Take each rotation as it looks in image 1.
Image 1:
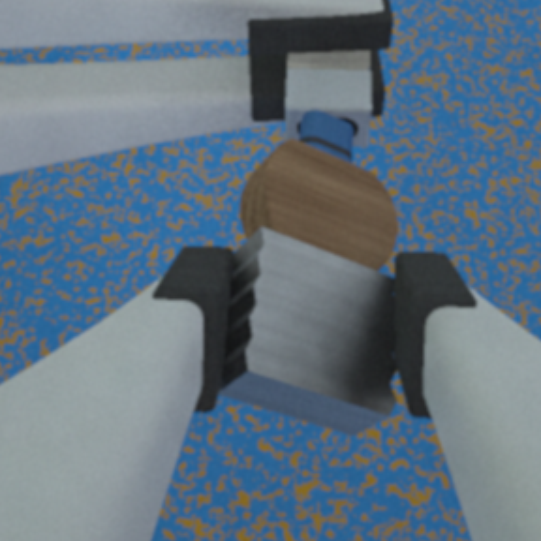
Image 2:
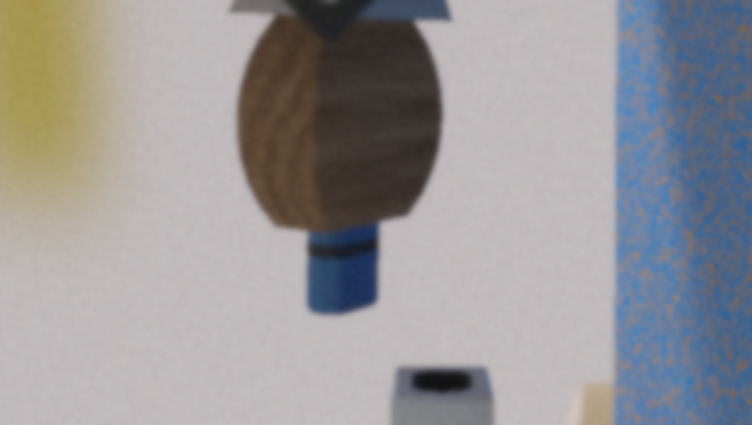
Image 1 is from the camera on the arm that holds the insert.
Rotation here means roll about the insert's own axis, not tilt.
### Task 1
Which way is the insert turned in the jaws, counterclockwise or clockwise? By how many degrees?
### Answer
Clockwise, 29.7 degrees
